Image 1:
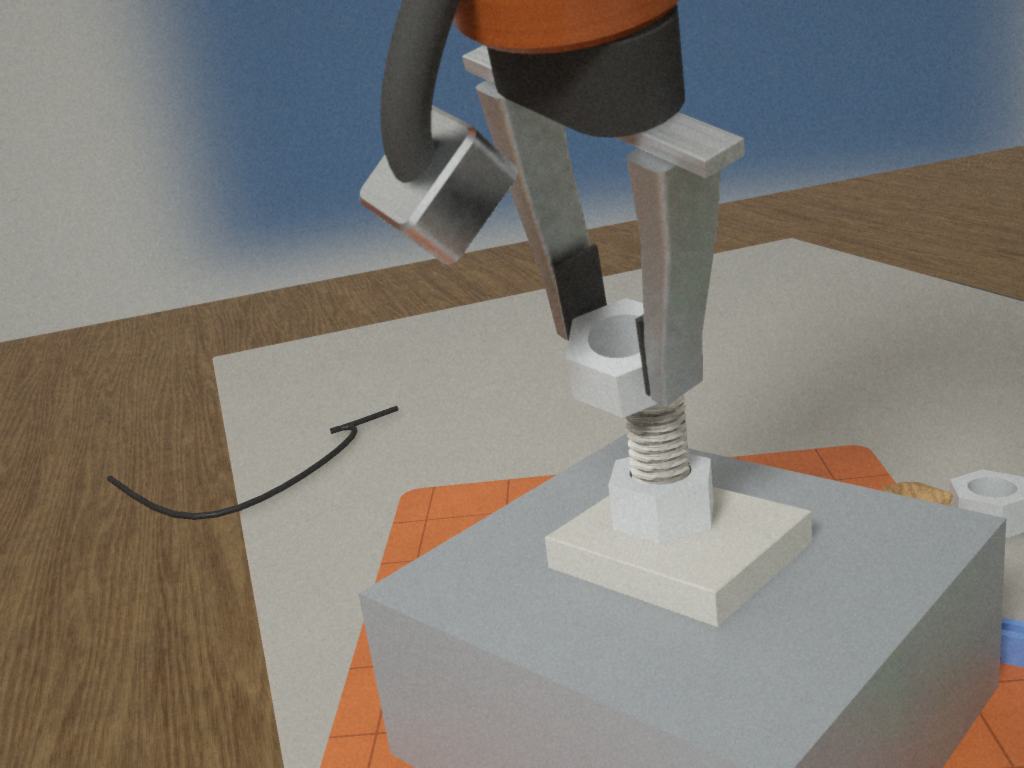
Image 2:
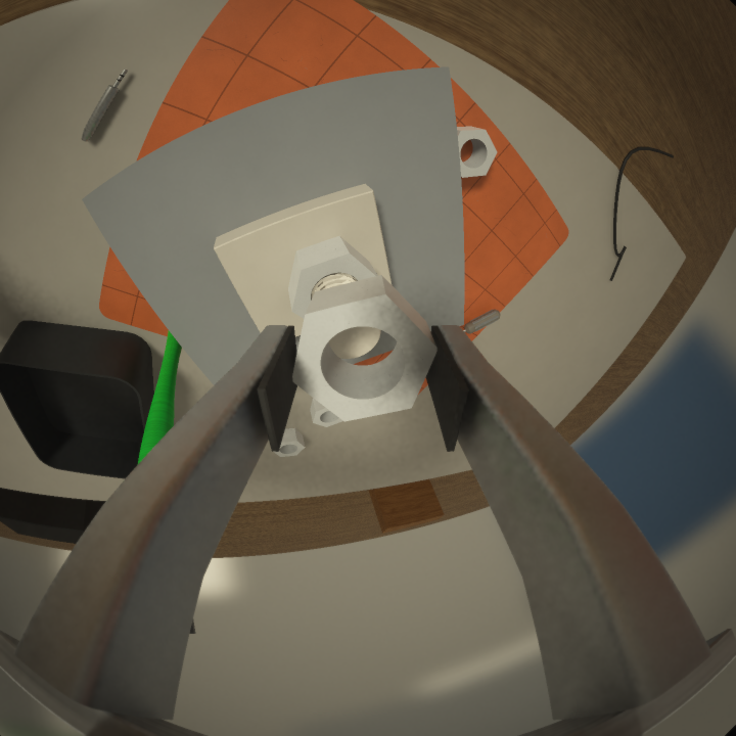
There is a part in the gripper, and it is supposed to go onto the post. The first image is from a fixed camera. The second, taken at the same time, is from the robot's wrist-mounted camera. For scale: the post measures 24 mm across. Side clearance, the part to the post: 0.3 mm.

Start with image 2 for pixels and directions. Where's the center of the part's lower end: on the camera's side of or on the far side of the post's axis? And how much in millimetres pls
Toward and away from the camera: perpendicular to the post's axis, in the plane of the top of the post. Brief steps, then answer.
Image 2: leading end at (362, 335), post at (353, 338)
Image 1: leading end at (627, 377), post at (654, 397)
Let g be the gap along the axis, d the offset away from image 2's camera, and s the offset to the right in image 2
s ≈ 3.7 mm
In image 2 it looks 0.0 mm out along the axis: 0.69 g + 0.72 d - 0.02 s = 0.0
In image 1 it looks 8.3 mm out along the axis: 0.93 g + 0.3 d + 0.2 s = 8.3
Solving: g = 11.7 mm, d = -11.1 mm
=> Camera's side, 11.1 mm
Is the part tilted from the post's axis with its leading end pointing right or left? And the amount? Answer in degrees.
Right, 10 degrees
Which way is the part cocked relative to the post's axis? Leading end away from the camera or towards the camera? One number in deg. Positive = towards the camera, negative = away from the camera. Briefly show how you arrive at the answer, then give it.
If it were straight, the part would be seen about 44° from end-on
It's seen about 25° from end-on
Its rear end leans 44 - 25 = 19° towards the camera, so its leading end points away from the camera
=> -19
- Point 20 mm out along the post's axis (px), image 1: (650, 348)
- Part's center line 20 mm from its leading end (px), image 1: (621, 336)
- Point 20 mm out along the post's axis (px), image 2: (367, 375)
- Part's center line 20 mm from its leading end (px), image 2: (362, 364)
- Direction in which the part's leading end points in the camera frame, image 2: [0.00, -0.51, 0.86]
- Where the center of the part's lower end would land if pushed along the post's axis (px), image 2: (354, 314)
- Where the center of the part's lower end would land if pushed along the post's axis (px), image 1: (630, 406)
